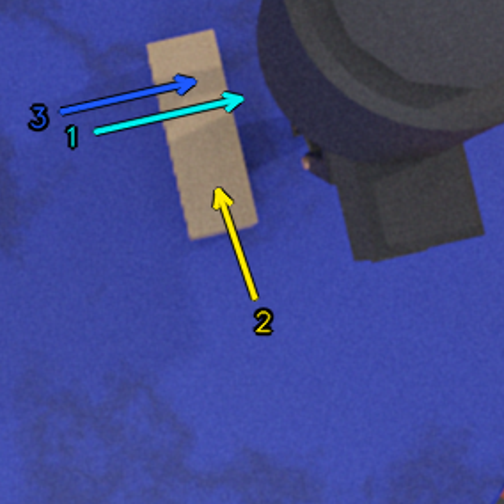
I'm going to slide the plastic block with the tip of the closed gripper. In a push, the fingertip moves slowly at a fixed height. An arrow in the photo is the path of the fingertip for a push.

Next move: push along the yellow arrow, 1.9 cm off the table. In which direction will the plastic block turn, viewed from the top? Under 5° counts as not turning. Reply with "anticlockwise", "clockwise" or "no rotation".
no rotation
